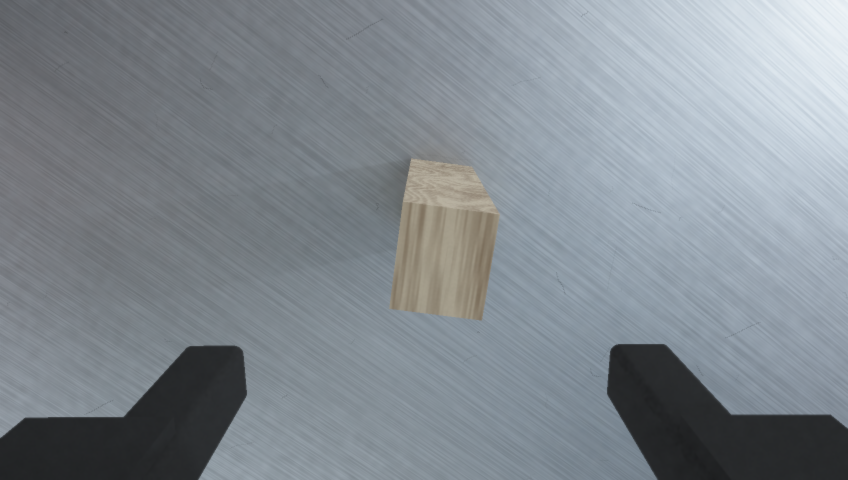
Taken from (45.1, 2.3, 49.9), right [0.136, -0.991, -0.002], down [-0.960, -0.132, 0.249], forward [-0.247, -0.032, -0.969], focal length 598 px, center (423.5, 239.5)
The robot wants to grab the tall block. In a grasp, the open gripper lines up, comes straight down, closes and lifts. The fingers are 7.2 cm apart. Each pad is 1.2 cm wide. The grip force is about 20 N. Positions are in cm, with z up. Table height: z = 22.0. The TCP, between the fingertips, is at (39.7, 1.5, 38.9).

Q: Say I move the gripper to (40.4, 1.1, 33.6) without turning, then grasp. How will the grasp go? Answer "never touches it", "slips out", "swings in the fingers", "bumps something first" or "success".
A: never touches it
